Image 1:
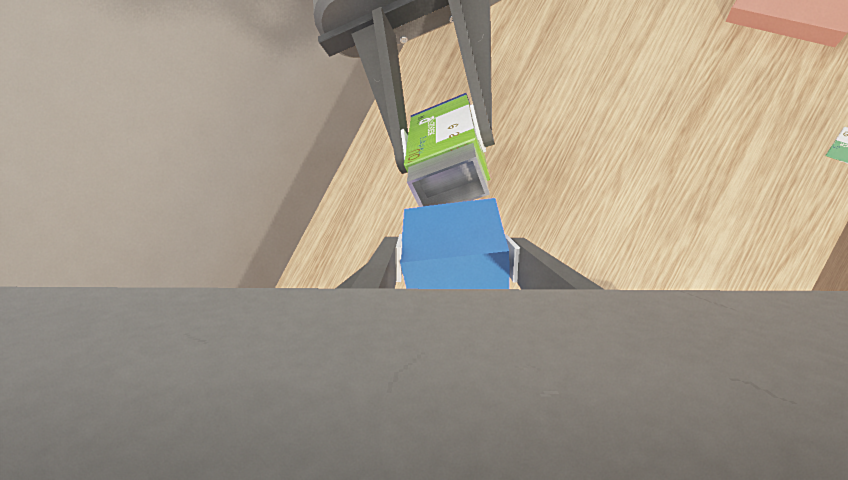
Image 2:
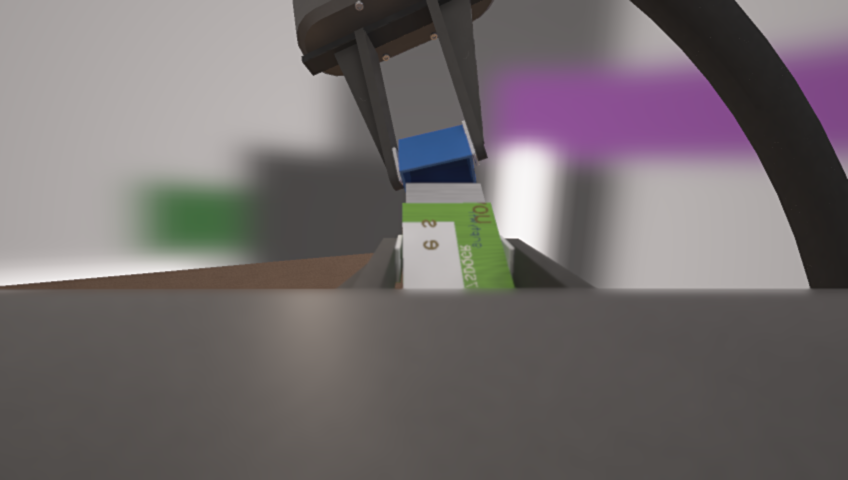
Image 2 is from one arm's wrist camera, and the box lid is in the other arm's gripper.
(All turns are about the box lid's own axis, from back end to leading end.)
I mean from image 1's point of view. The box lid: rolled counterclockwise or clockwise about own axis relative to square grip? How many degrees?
Counterclockwise, 9 degrees
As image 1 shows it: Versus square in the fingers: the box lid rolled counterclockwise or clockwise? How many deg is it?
Counterclockwise, 9 degrees
